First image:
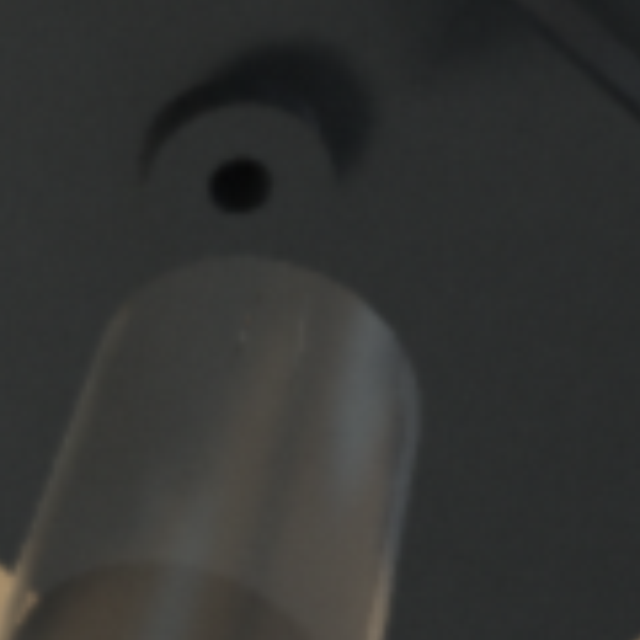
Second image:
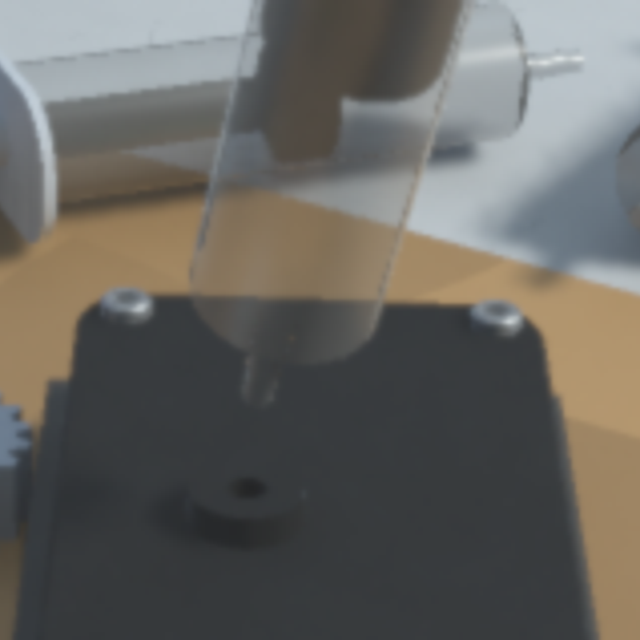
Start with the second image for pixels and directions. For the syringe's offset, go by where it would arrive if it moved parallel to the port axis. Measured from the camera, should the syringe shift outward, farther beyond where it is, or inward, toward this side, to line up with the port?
Inward
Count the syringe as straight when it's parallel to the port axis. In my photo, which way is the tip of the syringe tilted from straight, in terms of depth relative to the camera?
Away from the camera
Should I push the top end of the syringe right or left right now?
Left
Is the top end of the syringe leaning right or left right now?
Right
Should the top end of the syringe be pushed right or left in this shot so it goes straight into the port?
Left.
